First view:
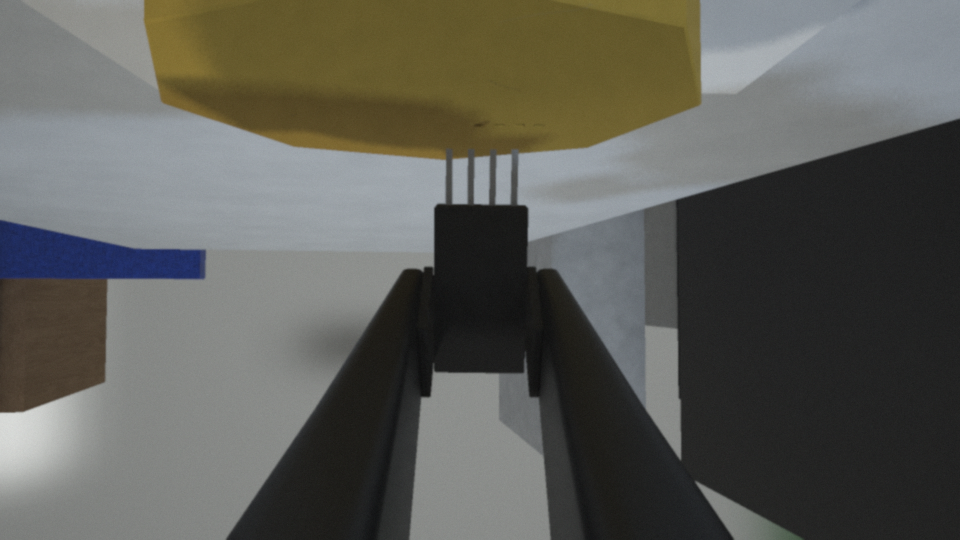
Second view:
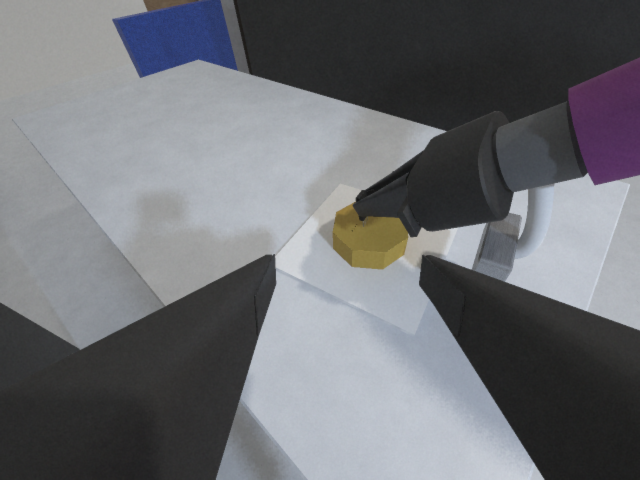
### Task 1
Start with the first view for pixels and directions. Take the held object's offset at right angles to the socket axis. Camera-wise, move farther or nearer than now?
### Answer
Farther

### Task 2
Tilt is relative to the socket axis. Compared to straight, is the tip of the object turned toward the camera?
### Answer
Yes

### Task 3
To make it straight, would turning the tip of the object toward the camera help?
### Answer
No

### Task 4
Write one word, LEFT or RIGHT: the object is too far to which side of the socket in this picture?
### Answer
LEFT

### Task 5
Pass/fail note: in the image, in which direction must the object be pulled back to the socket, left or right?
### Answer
Right
